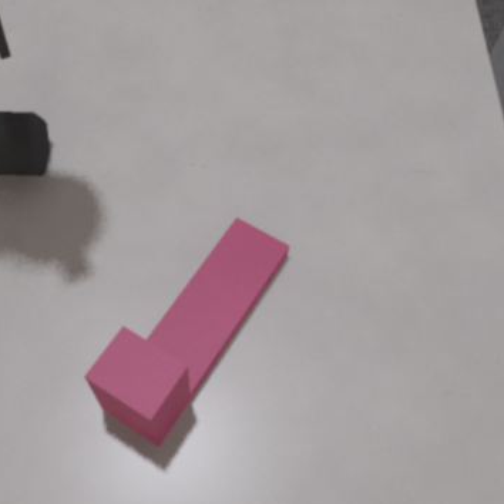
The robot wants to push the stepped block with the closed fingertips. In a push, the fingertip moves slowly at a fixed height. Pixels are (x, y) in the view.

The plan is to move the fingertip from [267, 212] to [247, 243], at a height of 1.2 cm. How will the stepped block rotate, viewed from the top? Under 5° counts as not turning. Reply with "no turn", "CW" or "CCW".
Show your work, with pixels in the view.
In the view, it goes mostly down.
The center of mass is at [175, 349]. Projected to the push's height, it's at [176, 354].
The push's line passes through the center of mass.
Pushing down, through the center of mass, slides it with almost no turn.
Answer: no turn
